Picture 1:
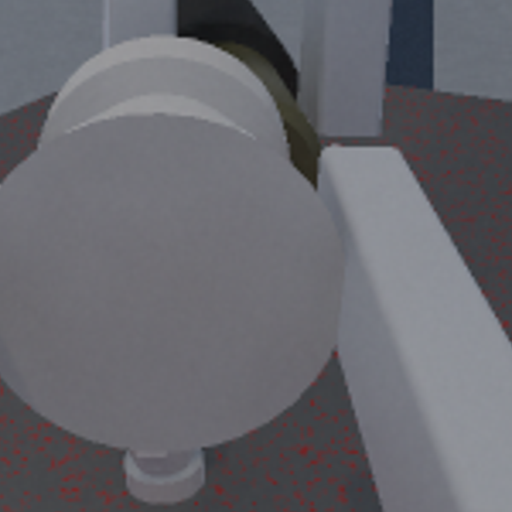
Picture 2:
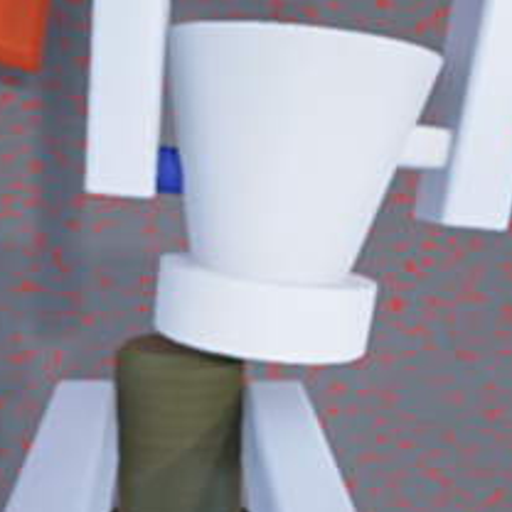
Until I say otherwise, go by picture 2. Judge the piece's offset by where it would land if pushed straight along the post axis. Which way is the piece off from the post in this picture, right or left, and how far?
Right, 13.1 mm
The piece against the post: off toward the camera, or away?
toward the camera
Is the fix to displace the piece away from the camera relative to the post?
Yes
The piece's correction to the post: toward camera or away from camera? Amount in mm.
Away from camera, 3.2 mm.
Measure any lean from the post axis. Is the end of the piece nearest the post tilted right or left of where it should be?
left
